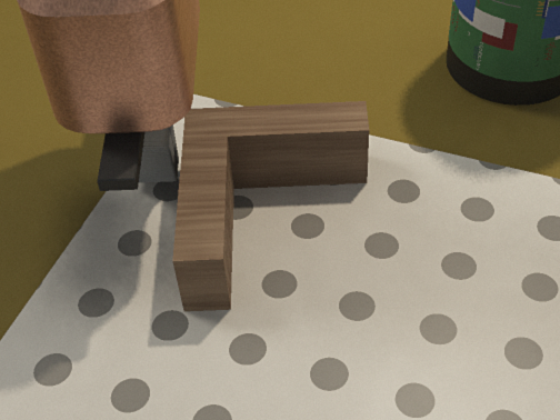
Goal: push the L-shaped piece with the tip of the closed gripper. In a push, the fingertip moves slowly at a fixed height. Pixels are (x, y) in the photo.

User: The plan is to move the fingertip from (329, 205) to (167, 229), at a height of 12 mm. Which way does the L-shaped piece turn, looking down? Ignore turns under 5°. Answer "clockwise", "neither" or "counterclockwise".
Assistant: clockwise
